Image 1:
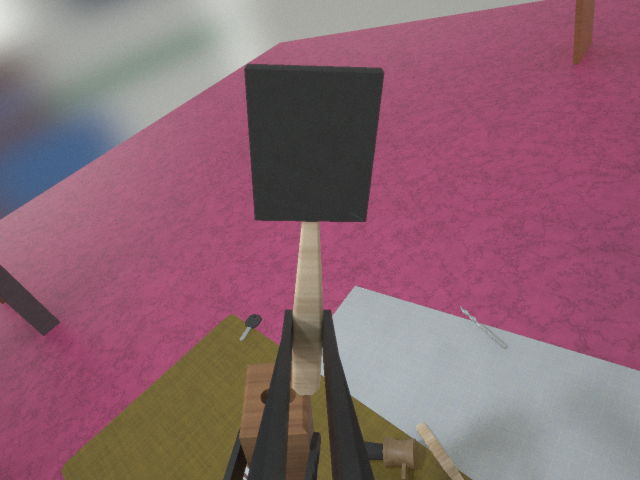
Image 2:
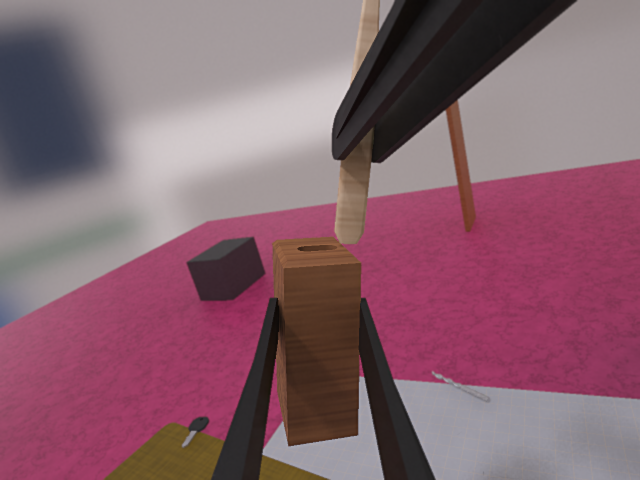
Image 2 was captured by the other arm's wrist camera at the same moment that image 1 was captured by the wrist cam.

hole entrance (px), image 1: (278, 395)
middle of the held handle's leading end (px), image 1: (306, 392)
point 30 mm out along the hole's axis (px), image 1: (268, 346)
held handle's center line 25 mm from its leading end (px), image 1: (307, 351)
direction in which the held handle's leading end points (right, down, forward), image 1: [-0.04, 0.80, 0.60]
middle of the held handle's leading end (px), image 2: (348, 243)
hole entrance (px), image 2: (317, 248)
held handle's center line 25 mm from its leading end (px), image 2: (355, 170)
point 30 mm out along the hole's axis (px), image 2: (316, 159)
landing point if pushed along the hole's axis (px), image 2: (348, 246)
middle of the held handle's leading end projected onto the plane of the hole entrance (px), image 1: (306, 394)

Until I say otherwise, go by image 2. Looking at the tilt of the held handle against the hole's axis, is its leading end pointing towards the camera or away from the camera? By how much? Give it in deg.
1.2° towards

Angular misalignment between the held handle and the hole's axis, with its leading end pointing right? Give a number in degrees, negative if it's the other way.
-4.8

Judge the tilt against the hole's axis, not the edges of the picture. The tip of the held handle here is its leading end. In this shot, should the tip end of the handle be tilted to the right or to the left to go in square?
It should be tilted to the right.

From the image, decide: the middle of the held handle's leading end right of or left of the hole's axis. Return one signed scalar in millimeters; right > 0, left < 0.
10.7

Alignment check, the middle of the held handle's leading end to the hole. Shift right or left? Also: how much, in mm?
10.7 mm left

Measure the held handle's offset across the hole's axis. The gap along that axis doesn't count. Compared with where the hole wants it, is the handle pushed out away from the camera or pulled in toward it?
Pushed out

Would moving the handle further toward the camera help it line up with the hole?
Yes
